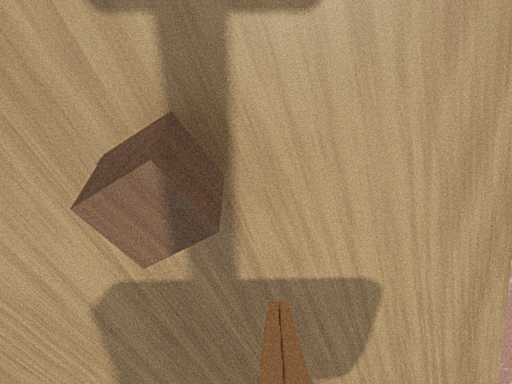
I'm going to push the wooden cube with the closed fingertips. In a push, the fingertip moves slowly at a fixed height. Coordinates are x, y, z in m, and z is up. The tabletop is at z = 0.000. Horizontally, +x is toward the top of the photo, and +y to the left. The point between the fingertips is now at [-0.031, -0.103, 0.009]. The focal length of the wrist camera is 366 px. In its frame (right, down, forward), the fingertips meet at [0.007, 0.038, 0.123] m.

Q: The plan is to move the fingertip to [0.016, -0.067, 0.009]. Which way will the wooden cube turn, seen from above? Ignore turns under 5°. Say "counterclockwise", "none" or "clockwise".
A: clockwise
